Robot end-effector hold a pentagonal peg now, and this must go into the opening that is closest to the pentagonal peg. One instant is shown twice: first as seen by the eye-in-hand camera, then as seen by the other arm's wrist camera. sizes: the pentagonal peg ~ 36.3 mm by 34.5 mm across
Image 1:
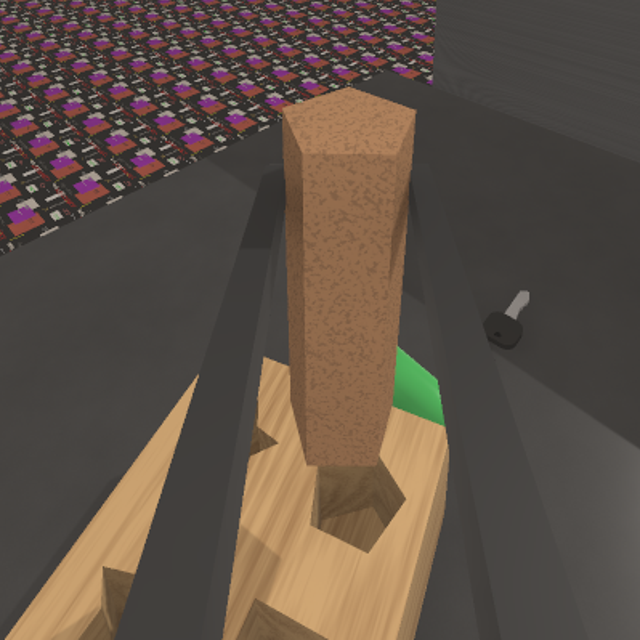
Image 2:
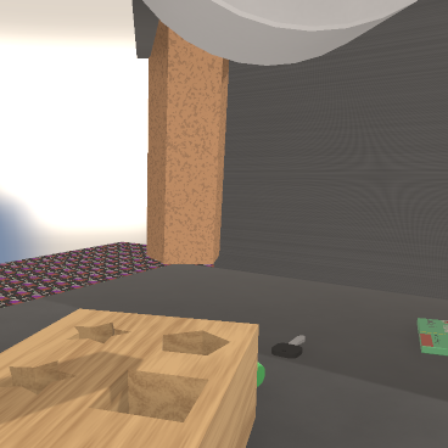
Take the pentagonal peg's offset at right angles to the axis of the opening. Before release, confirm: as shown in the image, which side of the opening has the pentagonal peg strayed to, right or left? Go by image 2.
Left

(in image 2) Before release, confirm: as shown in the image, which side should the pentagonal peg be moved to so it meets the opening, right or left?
Right

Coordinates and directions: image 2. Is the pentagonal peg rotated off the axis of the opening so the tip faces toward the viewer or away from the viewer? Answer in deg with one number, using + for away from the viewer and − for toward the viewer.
1

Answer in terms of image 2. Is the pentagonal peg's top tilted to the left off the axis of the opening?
no

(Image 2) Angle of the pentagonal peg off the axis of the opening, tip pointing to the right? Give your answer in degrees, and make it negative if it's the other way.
-2

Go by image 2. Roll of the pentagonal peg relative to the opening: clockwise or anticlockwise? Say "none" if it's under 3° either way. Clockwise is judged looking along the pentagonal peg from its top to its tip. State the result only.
anticlockwise
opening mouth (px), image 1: (355, 494)
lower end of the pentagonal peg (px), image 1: (341, 418)
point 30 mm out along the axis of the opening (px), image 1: (354, 442)
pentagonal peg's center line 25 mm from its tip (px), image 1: (343, 368)
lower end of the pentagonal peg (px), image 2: (184, 257)
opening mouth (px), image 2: (193, 342)
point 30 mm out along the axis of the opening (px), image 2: (193, 284)
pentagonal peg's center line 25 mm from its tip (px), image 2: (186, 205)
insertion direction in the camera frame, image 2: [0.02, 0.97, 0.25]
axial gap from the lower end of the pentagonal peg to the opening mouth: 43.9 mm
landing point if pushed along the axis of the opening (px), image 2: (184, 343)
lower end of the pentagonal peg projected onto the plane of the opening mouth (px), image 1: (343, 496)
